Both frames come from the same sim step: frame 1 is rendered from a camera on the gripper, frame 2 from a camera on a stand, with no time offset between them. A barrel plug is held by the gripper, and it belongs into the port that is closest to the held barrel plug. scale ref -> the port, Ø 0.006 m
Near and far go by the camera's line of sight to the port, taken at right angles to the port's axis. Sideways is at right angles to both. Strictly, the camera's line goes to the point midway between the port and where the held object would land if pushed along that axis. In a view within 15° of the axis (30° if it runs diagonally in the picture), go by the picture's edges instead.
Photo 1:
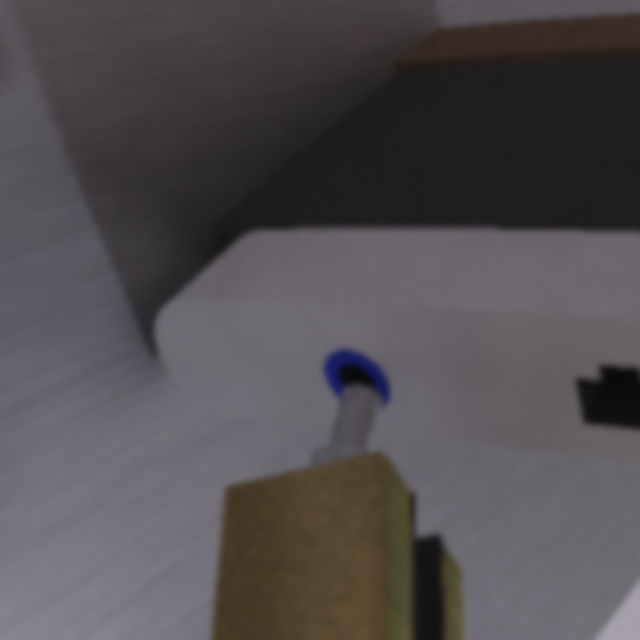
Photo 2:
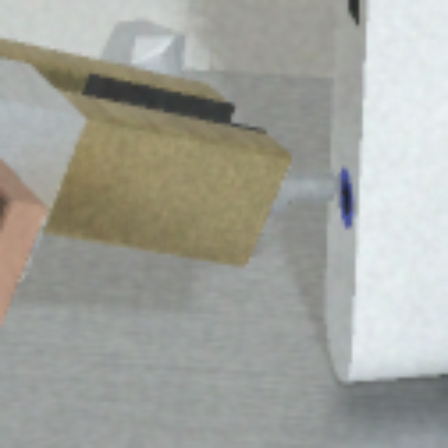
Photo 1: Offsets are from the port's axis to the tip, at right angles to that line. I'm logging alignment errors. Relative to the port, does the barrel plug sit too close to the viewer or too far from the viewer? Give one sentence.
It sits too close to the viewer.
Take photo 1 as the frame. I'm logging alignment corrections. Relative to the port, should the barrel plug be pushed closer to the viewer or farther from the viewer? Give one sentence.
It should be pushed farther from the viewer.
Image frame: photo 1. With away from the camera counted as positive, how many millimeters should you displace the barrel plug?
1.8 mm
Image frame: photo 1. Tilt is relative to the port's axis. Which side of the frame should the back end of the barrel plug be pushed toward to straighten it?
Left
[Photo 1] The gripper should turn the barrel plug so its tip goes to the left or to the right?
So the tip goes to the right.
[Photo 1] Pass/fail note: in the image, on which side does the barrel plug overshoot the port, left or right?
Right
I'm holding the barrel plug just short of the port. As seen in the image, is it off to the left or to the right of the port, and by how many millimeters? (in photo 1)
To the right, 1.7 mm
